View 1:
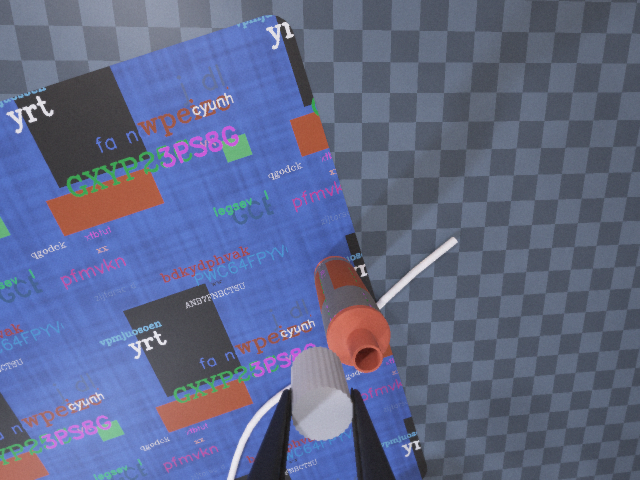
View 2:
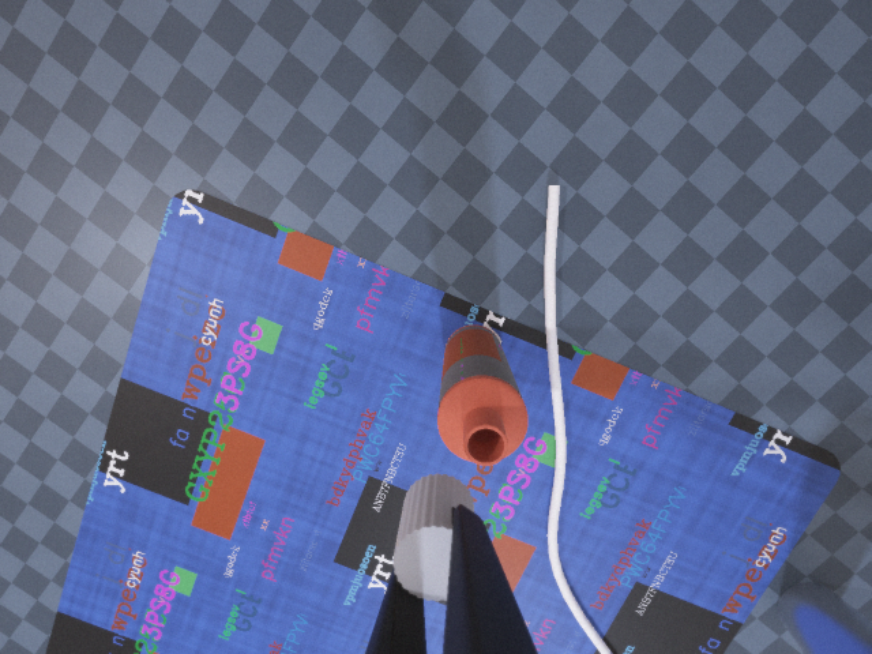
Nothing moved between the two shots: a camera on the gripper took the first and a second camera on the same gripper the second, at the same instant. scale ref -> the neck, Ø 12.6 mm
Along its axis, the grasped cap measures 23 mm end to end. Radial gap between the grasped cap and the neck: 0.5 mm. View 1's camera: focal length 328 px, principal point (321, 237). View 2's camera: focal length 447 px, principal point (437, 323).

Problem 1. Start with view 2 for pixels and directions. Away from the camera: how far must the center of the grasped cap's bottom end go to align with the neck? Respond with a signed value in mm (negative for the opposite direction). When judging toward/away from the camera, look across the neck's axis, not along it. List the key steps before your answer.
View 2: leading end at (438, 505), neck at (485, 445)
View 1: leading end at (316, 369), neck at (367, 359)
Let g be the gap along the axis, d the offset away from view 2's camera, and s the offset to the right in view 2
s ≈ -13.4 mm
In view 2 it looks 14.5 mm out along the axis: 0.45 g + 0.89 d + 0.1 s = 14.5
In view 1 it looks -19.5 mm across the axis (right is positive): -0.93 d + 0.36 s = -19.5
Solving: g = 4.0 mm, d = 15.8 mm
Answer: -15.8
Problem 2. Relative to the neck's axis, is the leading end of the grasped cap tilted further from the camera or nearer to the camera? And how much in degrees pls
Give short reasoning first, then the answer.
If it were straight, the grasped cap would be seen about 33° from end-on
It's seen about 33° from end-on
Its rear end leans 33 - 33 = 0°
Answer: 0°
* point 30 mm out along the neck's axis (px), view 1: (390, 415)
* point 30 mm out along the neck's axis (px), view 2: (494, 510)
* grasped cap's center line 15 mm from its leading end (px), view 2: (436, 541)
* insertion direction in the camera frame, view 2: [0.04, -0.19, 0.98]
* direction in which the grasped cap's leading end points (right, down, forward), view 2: [0.04, -0.19, 0.98]
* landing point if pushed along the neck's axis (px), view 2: (439, 496)
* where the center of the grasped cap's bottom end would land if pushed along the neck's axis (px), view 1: (315, 363)
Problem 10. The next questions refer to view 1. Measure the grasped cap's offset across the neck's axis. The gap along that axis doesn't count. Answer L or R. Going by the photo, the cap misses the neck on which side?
L
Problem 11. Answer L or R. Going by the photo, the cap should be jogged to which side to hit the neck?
R
